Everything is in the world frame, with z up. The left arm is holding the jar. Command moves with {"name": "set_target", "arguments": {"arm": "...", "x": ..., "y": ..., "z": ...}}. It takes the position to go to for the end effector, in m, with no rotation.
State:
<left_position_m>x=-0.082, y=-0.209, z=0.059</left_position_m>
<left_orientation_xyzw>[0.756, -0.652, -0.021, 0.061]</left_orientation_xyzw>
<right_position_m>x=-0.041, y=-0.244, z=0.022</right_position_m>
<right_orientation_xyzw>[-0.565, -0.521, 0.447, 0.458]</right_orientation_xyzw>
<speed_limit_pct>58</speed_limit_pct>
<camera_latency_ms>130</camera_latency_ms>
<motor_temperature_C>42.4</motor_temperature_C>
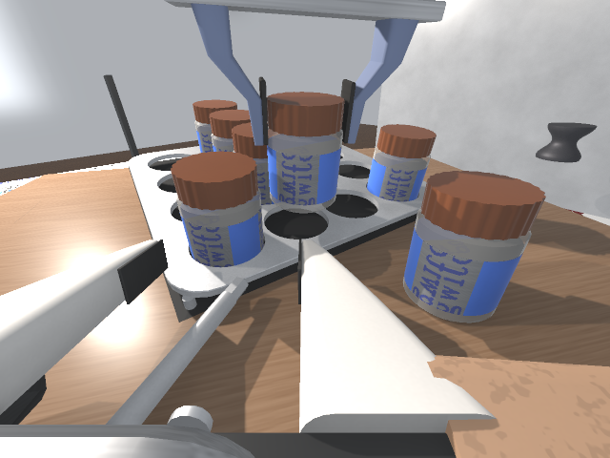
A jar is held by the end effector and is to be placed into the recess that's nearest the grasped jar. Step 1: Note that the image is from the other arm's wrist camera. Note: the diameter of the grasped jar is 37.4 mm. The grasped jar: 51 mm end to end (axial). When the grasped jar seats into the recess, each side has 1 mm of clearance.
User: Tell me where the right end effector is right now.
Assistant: x=-0.041, y=-0.244, z=0.022

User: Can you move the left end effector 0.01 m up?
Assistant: {"name": "set_target", "arguments": {"arm": "left", "x": -0.082, "y": -0.209, "z": 0.069}}
